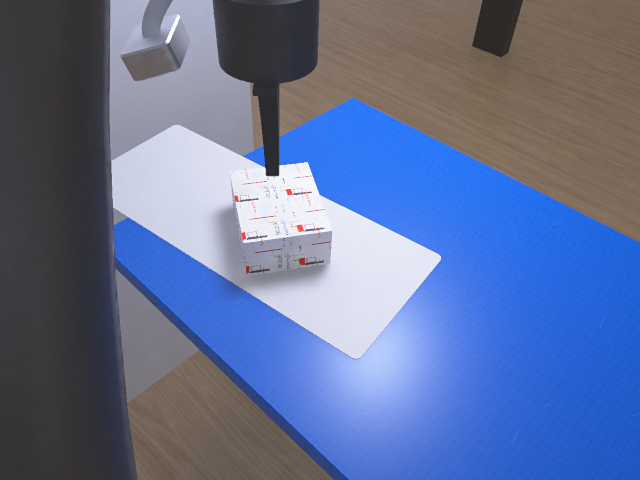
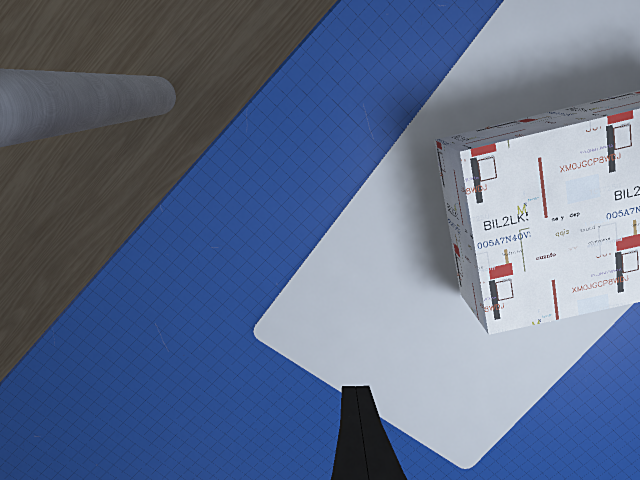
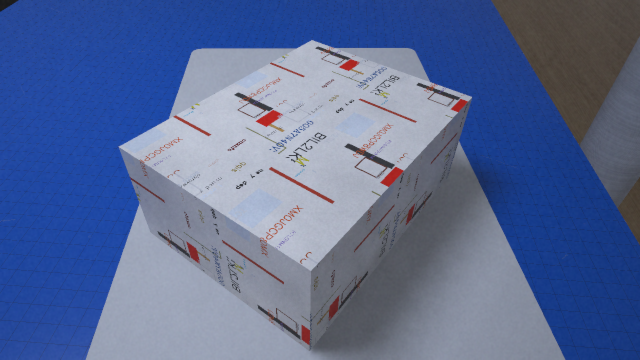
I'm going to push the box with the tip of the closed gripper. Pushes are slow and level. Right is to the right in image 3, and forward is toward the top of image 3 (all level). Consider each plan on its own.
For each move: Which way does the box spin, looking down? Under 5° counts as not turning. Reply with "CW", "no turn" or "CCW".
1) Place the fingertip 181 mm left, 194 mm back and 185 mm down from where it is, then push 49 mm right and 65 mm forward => no turn
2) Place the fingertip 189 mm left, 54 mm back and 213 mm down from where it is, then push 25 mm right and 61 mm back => CCW
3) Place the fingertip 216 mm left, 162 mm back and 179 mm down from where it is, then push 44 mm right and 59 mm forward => CW
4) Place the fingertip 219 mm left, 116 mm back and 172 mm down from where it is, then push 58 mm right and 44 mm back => CCW
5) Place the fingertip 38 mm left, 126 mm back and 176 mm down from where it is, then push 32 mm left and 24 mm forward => CCW
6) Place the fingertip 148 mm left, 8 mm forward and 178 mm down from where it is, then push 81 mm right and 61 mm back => CW
